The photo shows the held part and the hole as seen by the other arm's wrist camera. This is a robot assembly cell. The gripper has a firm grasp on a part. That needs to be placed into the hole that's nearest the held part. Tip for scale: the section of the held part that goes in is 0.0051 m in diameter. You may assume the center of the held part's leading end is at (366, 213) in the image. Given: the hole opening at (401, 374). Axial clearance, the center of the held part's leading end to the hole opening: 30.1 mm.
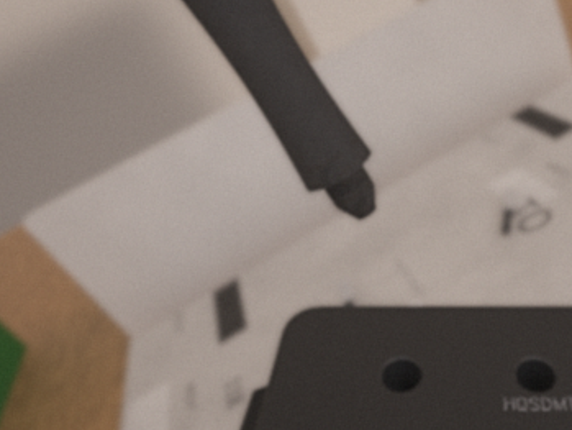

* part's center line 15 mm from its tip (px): (291, 96)
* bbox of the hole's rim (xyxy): [381, 358, 421, 391]
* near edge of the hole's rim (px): (403, 391)
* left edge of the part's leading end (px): (356, 219)
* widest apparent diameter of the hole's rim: 40 px
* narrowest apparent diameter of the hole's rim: 33 px
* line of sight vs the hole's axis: 37°
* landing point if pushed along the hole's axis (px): (384, 378)
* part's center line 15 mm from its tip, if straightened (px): (353, 91)
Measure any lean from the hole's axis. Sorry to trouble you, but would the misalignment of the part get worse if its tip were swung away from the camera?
No
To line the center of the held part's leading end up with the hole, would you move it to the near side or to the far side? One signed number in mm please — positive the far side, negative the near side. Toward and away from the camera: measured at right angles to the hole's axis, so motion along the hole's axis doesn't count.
0
